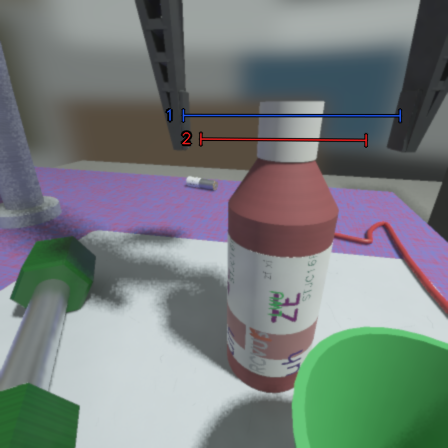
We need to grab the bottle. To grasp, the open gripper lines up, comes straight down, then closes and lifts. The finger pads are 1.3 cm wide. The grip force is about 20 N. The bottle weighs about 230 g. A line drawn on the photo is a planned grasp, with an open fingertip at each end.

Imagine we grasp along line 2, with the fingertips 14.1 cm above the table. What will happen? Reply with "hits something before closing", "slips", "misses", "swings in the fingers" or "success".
misses
